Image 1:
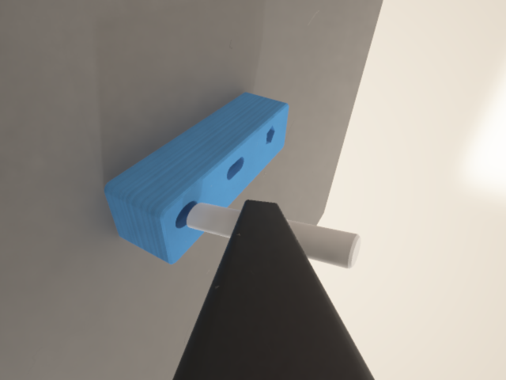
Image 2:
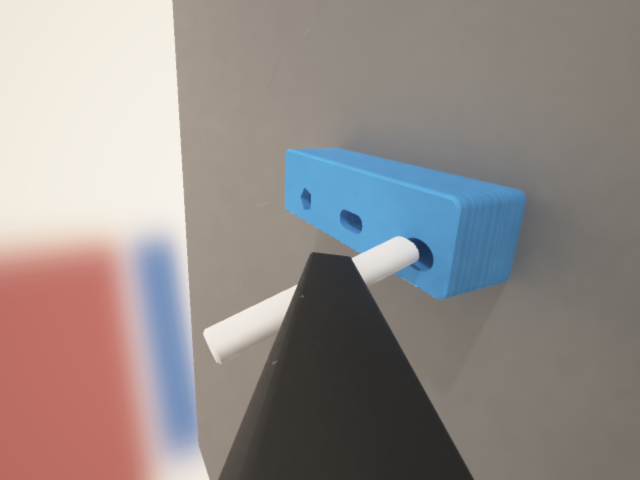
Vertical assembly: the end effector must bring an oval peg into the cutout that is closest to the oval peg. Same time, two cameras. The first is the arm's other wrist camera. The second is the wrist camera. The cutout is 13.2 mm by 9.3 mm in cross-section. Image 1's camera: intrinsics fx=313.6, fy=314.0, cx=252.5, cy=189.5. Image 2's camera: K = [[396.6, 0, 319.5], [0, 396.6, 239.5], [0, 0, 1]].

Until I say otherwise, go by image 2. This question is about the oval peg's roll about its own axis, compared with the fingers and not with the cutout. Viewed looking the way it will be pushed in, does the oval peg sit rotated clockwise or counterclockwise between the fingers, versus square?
counterclockwise

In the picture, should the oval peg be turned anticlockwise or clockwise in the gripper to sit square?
clockwise

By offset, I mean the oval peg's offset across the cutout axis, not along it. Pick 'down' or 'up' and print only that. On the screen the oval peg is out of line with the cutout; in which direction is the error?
up

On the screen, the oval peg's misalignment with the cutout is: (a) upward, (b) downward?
(a) upward

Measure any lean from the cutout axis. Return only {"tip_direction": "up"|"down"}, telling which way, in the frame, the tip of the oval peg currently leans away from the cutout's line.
{"tip_direction": "up"}

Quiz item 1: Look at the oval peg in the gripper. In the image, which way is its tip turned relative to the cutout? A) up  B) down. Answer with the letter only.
A

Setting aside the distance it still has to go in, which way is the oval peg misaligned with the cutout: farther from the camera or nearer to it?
Farther

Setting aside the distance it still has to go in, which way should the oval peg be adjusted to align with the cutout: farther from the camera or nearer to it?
Nearer

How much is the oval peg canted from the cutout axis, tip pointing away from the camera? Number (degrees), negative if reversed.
-7

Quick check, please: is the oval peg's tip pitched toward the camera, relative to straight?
Yes

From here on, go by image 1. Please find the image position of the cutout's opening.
[186, 214]

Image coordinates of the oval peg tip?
[195, 214]

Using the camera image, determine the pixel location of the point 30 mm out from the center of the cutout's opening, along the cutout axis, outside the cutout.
[257, 247]

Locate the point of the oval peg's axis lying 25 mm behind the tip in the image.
[250, 227]

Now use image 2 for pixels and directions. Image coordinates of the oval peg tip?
[407, 248]

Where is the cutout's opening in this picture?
[417, 254]

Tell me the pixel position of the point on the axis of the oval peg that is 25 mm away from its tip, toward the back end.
[335, 284]

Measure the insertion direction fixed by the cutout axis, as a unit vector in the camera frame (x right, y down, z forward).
[0.87, -0.13, 0.48]

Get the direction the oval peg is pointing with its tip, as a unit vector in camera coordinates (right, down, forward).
[0.85, -0.38, 0.38]

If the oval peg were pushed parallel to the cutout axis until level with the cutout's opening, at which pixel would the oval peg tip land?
[411, 247]

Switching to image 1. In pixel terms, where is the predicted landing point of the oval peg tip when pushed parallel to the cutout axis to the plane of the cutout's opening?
[191, 212]

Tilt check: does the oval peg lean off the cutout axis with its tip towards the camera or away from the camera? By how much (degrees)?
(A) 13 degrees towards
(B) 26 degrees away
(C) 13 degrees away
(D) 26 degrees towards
C

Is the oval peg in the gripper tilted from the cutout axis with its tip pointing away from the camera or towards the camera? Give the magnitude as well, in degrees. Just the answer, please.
13 degrees away
